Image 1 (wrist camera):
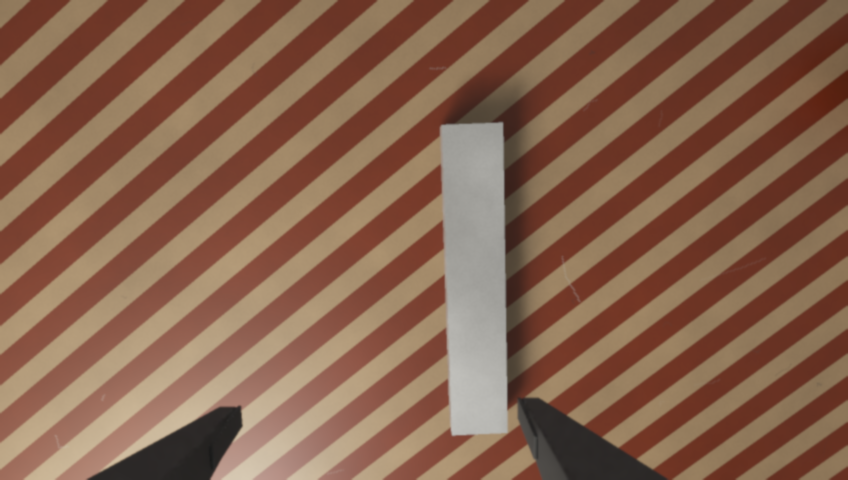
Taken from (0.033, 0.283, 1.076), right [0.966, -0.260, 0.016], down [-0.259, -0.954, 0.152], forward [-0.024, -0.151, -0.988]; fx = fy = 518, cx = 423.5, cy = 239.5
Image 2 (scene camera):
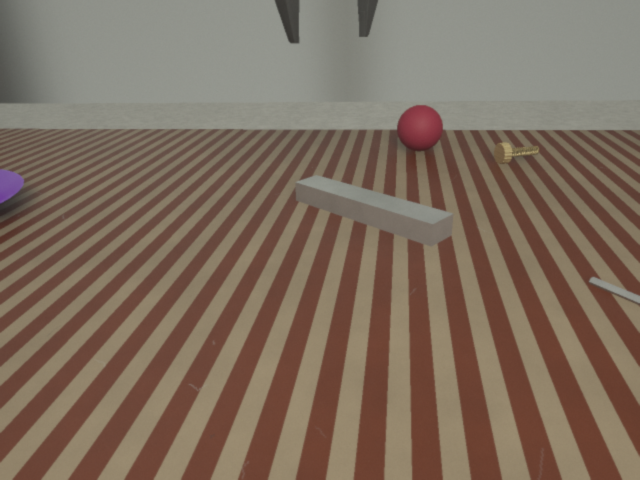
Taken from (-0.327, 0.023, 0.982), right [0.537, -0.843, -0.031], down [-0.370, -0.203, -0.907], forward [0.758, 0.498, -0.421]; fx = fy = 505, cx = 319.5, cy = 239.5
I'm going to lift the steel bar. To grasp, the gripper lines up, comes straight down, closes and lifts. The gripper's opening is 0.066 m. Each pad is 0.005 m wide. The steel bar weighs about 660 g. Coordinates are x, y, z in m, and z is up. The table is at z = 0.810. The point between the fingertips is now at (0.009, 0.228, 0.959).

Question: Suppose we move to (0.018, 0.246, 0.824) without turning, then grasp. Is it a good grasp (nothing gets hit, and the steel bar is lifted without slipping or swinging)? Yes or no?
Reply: No

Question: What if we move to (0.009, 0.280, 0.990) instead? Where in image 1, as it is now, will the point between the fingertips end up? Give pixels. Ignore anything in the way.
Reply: (281, 217)

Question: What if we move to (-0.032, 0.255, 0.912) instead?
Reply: (246, 298)

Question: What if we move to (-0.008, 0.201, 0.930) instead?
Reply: (359, 459)
